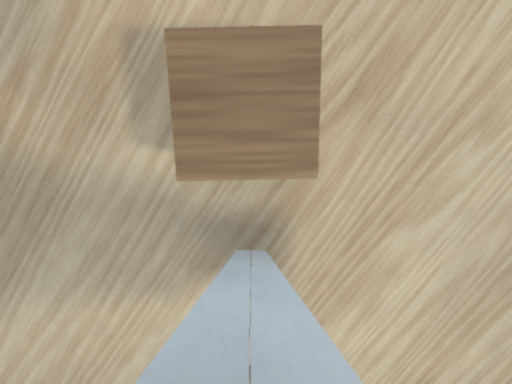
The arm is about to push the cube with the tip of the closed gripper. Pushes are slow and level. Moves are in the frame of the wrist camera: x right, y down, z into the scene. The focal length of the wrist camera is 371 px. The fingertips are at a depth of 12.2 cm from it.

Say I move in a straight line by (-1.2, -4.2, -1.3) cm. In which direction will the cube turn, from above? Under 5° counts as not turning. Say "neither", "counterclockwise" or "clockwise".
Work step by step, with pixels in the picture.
The push goes from (250, 263) to (208, 126).
In the picture, it goes mostly up.
The center of mass is at (246, 103).
The push's line passes left of the center of mass.
Pushing up, left of the center of mass, turns it clockwise.
Answer: clockwise

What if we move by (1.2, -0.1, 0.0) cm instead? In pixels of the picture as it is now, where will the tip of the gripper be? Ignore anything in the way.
(287, 261)
